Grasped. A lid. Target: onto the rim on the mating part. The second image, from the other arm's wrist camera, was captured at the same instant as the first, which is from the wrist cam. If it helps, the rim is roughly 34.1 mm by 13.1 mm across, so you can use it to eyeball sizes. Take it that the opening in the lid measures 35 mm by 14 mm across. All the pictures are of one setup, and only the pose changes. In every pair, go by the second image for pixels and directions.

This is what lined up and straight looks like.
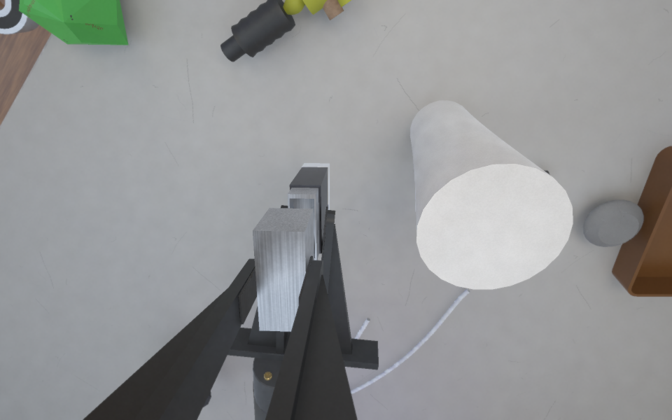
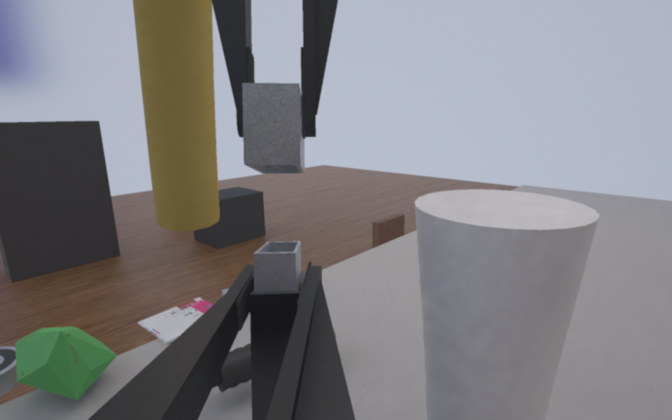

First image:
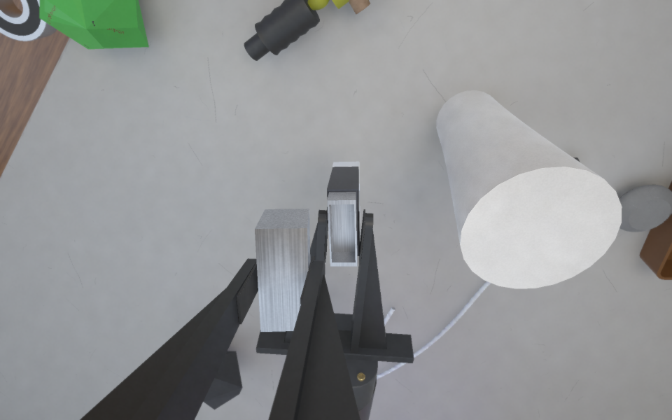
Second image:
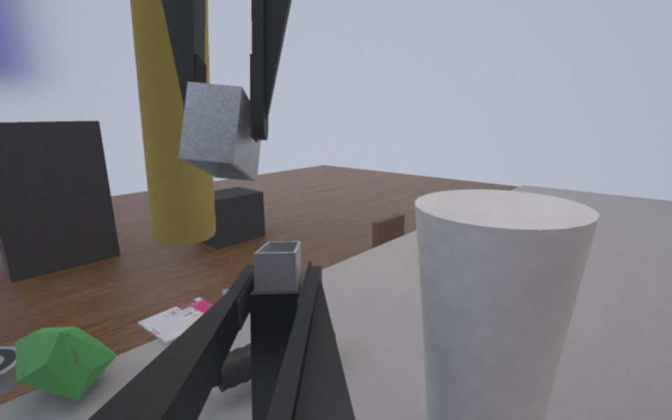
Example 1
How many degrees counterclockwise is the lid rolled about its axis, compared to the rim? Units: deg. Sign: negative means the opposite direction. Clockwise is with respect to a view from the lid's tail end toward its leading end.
-2
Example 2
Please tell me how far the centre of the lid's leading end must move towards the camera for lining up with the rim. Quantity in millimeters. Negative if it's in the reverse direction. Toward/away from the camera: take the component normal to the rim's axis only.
7.3
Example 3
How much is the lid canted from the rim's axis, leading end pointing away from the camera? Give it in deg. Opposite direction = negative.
-5
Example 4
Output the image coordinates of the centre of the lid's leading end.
(223,171)

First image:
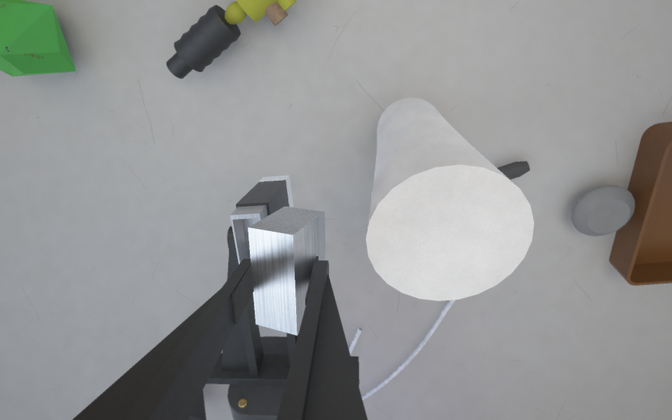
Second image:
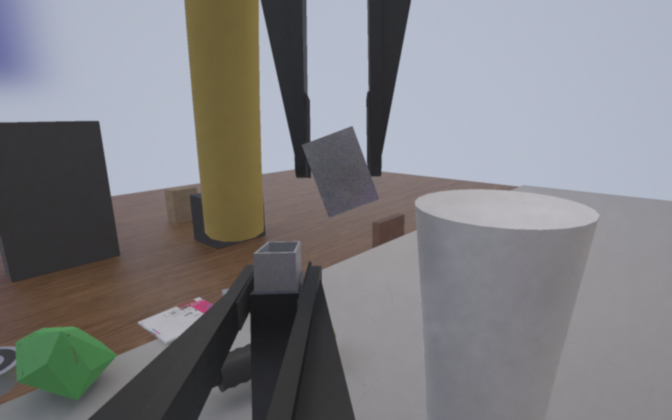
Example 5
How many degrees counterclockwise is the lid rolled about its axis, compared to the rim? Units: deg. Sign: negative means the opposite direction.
-5
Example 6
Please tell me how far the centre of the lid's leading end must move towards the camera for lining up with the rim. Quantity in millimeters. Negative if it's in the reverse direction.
3.0
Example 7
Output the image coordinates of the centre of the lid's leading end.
(353,206)

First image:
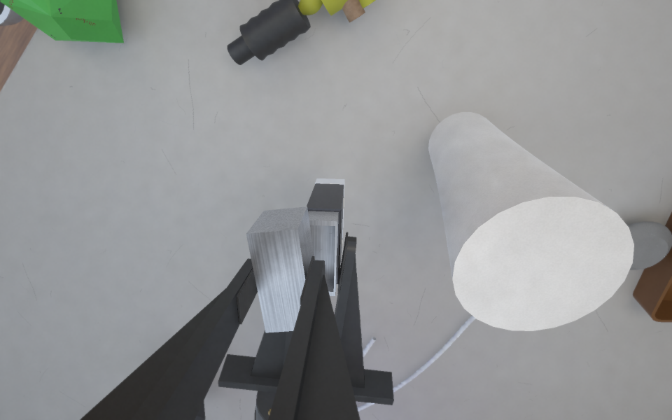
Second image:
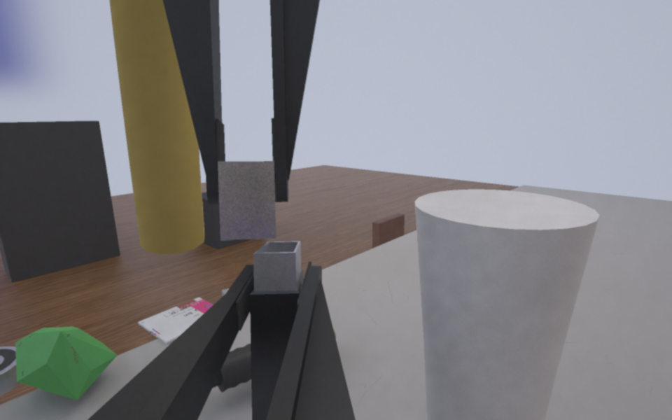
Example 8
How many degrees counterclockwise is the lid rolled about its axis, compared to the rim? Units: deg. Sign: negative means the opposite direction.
8
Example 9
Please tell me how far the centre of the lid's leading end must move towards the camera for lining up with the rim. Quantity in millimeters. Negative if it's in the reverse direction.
5.6
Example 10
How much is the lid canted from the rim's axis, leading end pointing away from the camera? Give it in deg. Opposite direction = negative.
0
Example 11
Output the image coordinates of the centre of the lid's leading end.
(250,234)

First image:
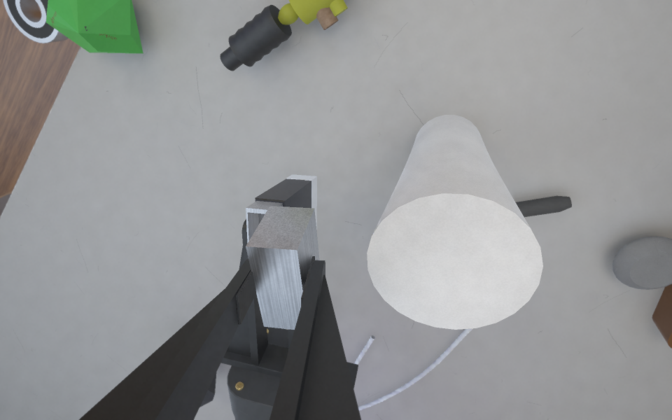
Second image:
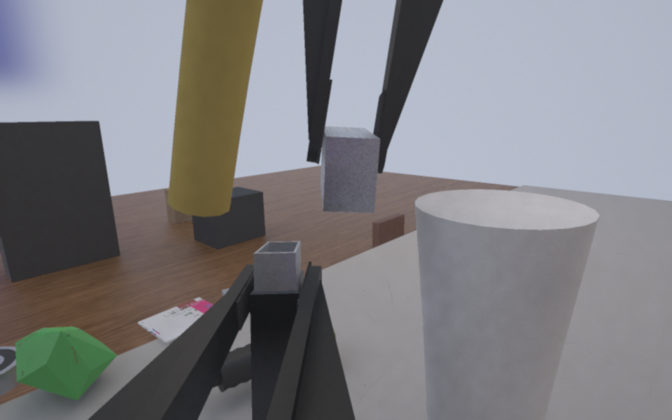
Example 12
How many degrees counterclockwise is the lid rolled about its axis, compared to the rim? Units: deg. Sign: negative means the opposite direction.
1
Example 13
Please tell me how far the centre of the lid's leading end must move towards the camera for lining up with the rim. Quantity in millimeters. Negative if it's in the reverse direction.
8.2
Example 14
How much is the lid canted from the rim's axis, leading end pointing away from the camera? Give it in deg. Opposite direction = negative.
16
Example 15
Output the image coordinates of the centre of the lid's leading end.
(344,197)
